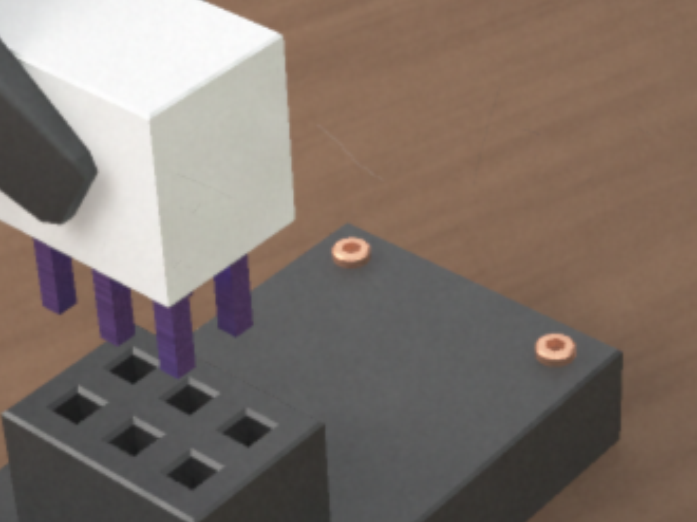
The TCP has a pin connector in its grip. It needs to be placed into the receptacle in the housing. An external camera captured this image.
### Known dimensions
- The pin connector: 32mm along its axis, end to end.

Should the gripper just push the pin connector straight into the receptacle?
Yes. It's lined up and straight, so push it straight in.
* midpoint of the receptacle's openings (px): (161, 415)
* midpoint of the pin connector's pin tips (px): (147, 315)
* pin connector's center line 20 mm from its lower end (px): (128, 144)
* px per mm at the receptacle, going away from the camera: 6.4
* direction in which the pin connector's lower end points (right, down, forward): [0.02, 0.80, 0.60]
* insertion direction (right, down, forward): [0.02, 0.80, 0.60]

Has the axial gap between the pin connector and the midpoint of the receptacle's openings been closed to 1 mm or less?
no
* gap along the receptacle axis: 13.0 mm
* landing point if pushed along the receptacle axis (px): (158, 418)
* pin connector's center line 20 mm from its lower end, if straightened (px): (127, 144)
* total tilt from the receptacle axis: 0°
